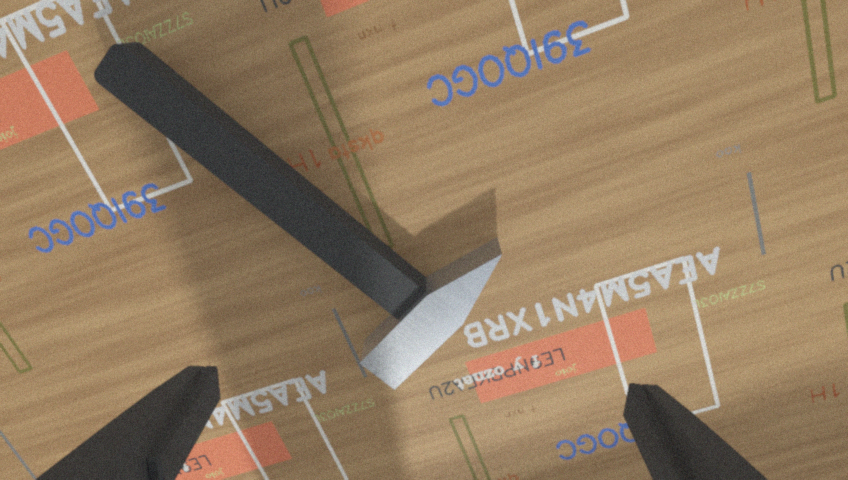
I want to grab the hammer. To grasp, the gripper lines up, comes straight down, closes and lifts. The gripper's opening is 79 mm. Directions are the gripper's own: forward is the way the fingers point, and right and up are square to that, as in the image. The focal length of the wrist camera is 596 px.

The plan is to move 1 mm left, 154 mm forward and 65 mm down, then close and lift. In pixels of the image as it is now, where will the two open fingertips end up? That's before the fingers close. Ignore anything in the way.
[340, 309] and [507, 316]

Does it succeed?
Yes.

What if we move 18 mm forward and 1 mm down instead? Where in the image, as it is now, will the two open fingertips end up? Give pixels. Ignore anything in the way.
[249, 336] and [602, 351]

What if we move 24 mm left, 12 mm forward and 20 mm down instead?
[141, 423] and [490, 438]

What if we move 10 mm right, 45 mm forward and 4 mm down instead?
[314, 299] and [609, 311]
